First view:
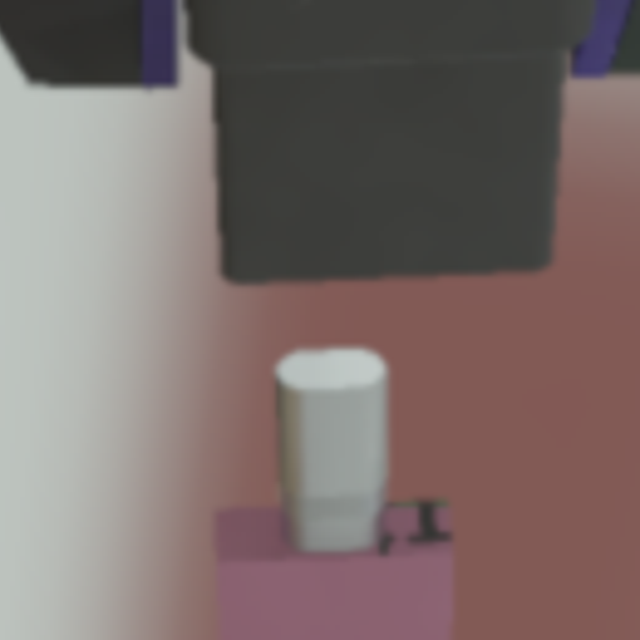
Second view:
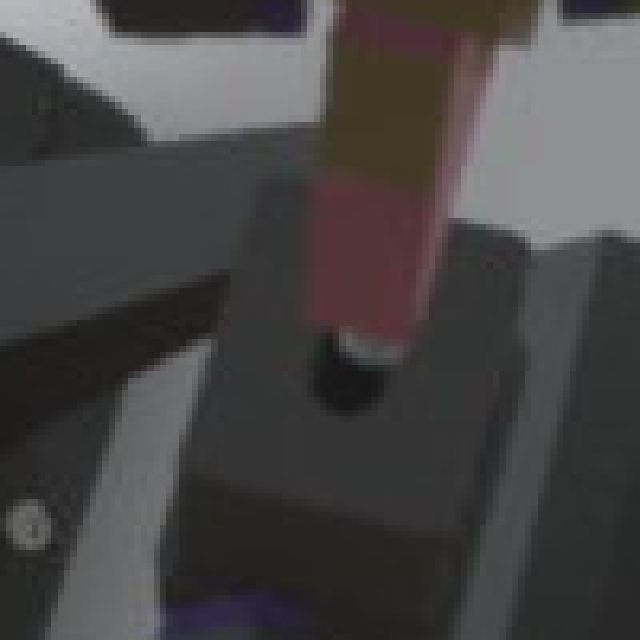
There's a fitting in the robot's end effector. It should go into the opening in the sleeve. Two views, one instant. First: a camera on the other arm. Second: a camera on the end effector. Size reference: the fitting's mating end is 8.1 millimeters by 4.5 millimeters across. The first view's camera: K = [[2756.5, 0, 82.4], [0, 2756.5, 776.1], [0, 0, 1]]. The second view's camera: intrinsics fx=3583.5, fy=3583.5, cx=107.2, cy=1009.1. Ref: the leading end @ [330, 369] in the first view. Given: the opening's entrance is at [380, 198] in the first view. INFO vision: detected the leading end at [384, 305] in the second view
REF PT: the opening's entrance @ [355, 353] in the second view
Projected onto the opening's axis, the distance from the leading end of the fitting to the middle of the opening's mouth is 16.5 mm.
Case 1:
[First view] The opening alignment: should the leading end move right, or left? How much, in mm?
Right, 3.5 mm
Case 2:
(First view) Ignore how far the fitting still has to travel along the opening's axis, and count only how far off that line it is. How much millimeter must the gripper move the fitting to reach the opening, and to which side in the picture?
3.5 mm to the right
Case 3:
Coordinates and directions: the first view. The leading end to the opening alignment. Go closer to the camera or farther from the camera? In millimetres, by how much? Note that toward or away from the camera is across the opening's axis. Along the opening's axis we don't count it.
Closer, 1.8 mm
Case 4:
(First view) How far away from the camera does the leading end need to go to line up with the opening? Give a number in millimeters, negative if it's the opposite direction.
-1.8
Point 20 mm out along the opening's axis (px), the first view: [378, 421]
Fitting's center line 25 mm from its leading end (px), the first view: [333, 610]
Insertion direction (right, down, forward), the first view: [-0.07, -0.67, -0.74]
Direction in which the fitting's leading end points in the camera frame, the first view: [-0.08, -0.67, -0.74]
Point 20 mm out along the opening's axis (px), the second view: [371, 220]
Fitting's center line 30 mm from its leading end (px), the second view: [417, 68]
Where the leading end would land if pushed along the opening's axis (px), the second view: [370, 408]
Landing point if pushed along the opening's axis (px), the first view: [329, 184]
